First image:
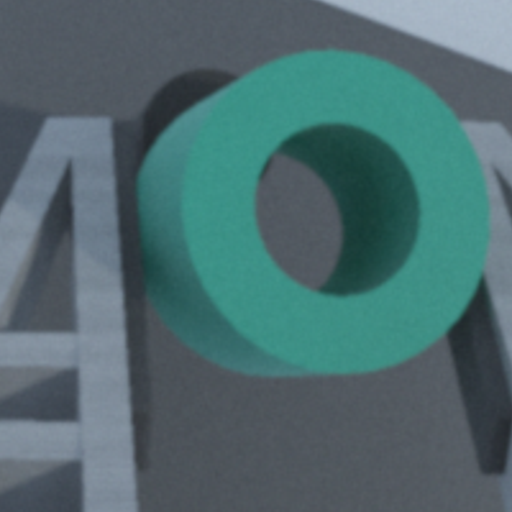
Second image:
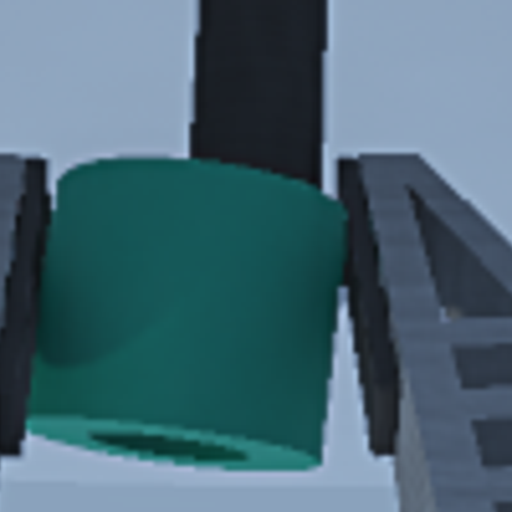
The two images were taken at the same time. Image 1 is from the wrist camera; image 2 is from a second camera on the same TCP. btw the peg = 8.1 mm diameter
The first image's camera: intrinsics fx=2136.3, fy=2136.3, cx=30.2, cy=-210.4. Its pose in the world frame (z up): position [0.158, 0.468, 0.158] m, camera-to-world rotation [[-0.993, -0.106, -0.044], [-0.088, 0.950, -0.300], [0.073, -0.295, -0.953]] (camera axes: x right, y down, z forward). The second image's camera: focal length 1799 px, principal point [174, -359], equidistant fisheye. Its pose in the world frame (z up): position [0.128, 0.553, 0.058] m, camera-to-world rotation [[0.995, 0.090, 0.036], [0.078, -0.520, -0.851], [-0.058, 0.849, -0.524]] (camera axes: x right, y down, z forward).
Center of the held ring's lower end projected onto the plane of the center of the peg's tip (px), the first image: [260, 233]
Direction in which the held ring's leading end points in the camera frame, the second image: [0.13, -0.83, 0.54]
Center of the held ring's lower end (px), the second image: [203, 199]

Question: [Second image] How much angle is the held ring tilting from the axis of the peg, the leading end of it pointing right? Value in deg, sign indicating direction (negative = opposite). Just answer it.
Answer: 4

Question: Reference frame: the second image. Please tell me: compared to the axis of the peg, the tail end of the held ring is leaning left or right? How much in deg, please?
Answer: Left, 4°
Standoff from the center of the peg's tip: 2.3 mm
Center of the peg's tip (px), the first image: [208, 135]
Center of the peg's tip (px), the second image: [254, 188]
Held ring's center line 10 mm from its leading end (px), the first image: [314, 215]
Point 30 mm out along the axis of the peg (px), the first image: [306, 45]
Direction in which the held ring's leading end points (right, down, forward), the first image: [-0.15, 0.27, 0.95]
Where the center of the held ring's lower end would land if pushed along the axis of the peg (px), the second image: [205, 161]

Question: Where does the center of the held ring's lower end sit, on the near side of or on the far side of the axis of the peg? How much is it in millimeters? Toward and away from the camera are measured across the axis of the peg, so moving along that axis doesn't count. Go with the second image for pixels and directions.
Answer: Near side, 5.8 mm

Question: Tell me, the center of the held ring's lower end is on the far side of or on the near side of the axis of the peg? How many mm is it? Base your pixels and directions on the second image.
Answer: Near side, 5.8 mm
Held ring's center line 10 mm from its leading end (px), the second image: [179, 370]
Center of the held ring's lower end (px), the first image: [267, 230]

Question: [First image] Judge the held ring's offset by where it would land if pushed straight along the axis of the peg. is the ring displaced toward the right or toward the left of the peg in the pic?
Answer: toward the right

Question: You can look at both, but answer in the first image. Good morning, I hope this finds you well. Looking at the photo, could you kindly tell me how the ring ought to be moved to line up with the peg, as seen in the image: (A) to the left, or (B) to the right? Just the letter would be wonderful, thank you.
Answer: A
